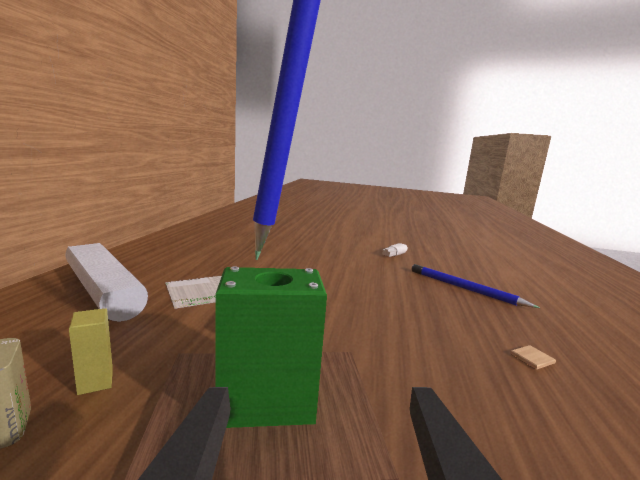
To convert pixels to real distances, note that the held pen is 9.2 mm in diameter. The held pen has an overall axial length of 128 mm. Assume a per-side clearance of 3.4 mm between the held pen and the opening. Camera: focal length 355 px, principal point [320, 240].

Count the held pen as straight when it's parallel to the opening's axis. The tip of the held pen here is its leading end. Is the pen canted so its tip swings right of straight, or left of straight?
Left
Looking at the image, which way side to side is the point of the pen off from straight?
Left
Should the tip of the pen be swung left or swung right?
It should be swung right.
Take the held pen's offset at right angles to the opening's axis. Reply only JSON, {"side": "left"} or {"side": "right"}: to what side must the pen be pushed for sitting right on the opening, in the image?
{"side": "right"}
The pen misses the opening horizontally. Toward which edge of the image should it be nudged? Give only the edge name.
right
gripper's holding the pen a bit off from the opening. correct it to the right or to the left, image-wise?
to the right
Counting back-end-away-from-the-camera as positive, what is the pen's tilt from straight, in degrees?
-5.6 degrees
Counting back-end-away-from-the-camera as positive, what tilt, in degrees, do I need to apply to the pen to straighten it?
5.6 degrees
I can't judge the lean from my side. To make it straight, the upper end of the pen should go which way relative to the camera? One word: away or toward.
away
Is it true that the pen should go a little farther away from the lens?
Yes
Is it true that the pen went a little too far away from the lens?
No
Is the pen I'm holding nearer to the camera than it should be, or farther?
It's nearer than it should be.
